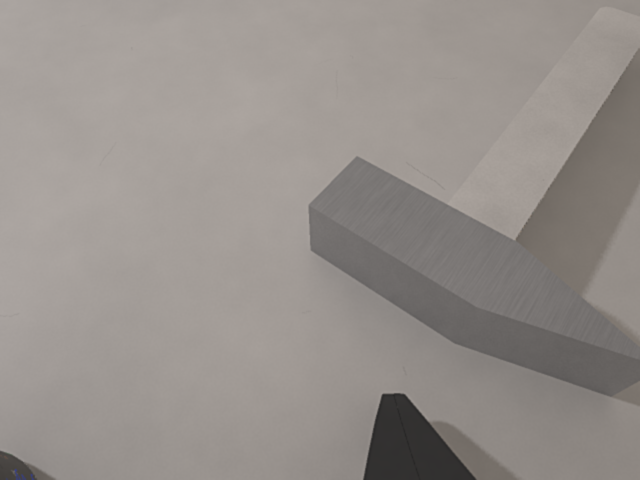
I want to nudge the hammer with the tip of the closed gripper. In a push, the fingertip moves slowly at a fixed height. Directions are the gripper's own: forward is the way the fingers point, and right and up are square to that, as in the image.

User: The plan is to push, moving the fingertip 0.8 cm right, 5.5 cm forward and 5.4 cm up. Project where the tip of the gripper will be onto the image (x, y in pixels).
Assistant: (395, 216)

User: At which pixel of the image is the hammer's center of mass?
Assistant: (450, 250)

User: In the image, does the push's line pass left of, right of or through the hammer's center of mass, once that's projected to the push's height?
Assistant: Left of it

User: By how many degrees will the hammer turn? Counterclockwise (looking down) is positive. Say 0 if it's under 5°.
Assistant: -26

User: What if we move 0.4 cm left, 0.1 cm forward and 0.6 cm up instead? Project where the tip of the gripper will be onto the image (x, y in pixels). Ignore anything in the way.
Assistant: (379, 382)

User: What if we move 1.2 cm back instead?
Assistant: (398, 421)
